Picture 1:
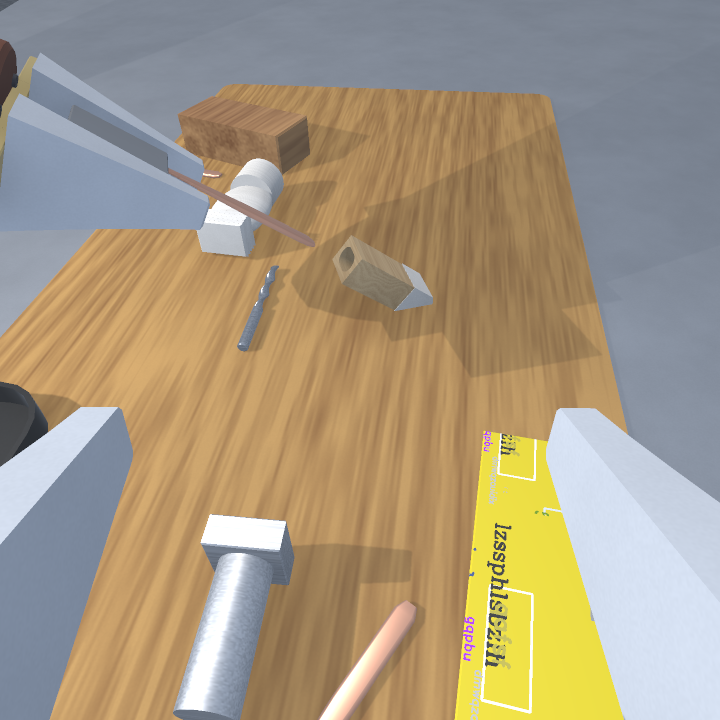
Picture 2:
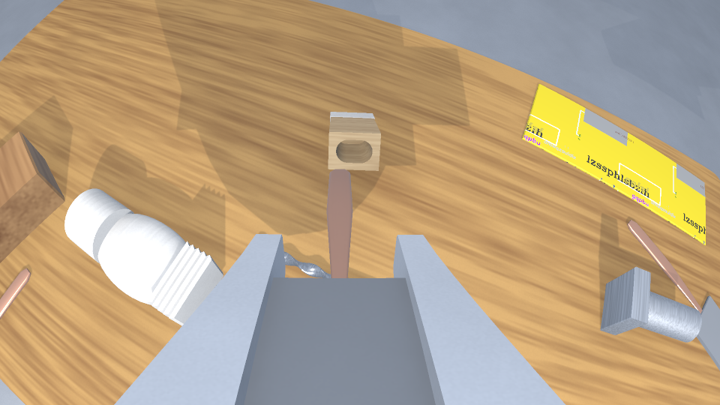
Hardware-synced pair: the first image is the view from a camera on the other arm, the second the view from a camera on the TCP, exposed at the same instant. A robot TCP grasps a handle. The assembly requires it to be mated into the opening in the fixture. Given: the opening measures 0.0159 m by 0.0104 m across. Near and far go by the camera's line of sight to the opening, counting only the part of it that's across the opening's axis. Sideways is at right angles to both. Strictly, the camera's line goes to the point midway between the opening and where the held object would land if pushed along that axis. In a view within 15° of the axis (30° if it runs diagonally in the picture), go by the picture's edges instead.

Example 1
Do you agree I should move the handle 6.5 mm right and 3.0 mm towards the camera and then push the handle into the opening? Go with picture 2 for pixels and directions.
Yes. It's already straight, so go ahead.
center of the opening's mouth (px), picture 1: (346, 259)
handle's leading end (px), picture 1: (313, 243)
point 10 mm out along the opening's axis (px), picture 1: (331, 250)
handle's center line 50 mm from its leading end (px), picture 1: (223, 198)
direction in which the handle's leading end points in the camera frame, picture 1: [0.77, 0.29, 0.57]
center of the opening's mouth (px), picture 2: (354, 151)
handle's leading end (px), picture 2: (339, 170)
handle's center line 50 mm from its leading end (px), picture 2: (339, 228)
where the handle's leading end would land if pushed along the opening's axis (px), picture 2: (339, 159)
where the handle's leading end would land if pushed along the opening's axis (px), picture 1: (339, 257)
